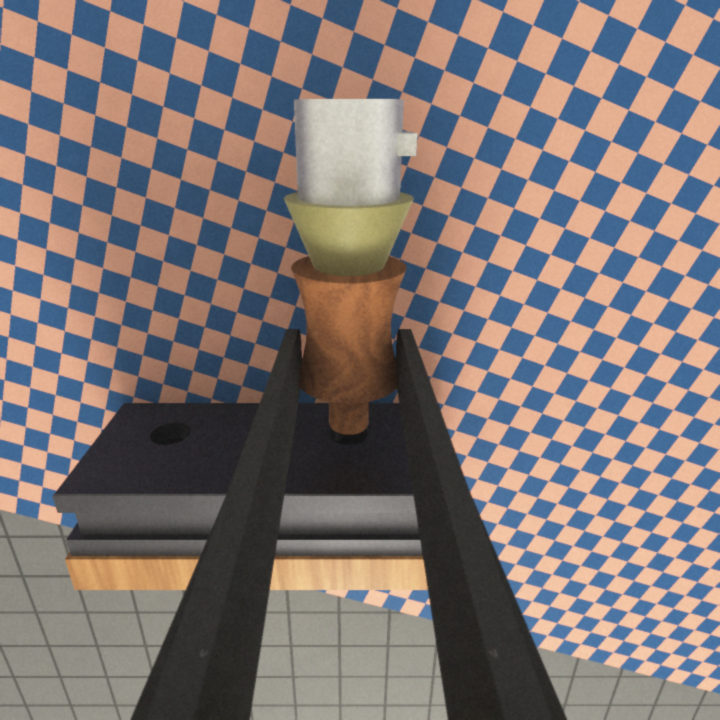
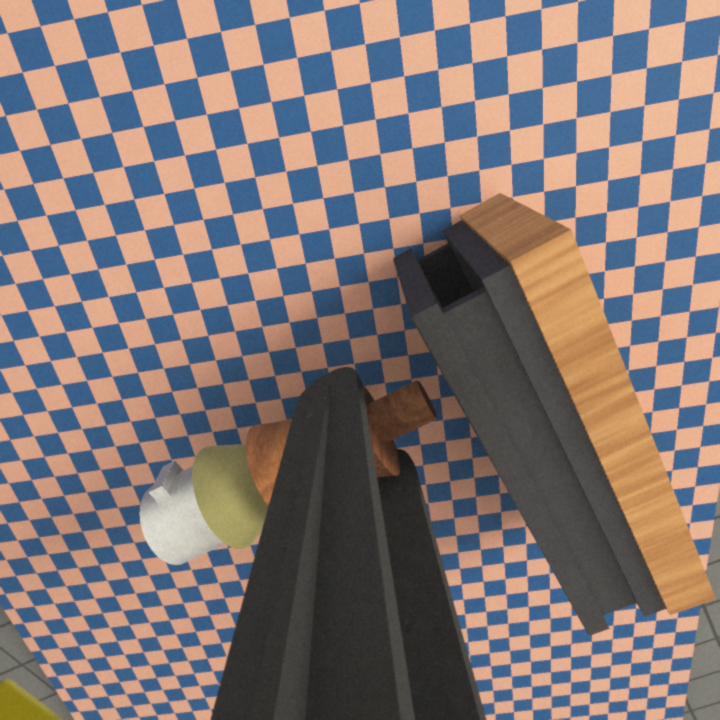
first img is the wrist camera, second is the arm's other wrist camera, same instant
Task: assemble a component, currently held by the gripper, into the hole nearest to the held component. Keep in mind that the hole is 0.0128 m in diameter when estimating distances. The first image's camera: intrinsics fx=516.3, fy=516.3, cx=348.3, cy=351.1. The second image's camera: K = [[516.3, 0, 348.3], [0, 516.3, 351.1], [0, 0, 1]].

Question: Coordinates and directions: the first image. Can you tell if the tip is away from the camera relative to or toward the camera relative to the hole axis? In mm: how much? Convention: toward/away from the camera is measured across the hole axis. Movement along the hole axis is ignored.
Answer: Toward, 7.7 mm
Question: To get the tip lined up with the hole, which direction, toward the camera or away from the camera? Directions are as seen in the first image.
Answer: Away
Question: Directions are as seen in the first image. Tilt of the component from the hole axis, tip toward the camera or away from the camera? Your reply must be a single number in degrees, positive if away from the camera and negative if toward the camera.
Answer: 0
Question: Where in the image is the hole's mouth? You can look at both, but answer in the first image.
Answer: [348, 433]
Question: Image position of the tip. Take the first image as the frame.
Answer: [348, 424]
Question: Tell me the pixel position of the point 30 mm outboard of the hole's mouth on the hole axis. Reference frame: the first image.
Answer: [348, 350]
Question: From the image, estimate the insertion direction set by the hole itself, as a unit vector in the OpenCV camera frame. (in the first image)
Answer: [0.00, 0.90, 0.43]
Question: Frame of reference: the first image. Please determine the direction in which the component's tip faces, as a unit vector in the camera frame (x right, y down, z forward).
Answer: [0.00, 0.90, 0.43]
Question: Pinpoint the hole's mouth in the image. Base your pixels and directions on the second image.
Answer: [450, 372]
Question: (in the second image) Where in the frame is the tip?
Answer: [427, 399]
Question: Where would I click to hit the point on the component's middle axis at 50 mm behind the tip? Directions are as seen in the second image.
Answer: [275, 472]
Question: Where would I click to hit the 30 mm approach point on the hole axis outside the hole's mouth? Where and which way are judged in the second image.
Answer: [359, 417]
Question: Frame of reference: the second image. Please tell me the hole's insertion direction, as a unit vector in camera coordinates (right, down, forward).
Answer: [0.87, -0.45, -0.21]
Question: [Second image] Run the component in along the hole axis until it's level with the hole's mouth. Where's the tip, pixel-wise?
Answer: [455, 385]
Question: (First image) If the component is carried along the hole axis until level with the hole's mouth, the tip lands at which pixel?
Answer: [348, 447]
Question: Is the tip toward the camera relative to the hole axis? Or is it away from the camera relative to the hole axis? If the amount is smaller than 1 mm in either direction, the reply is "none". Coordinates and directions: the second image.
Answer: Toward
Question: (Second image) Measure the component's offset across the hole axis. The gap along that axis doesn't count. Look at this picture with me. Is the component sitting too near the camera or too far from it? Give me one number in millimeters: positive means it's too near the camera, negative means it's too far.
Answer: +6.7 mm
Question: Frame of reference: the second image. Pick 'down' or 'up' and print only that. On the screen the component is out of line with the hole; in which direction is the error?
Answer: down
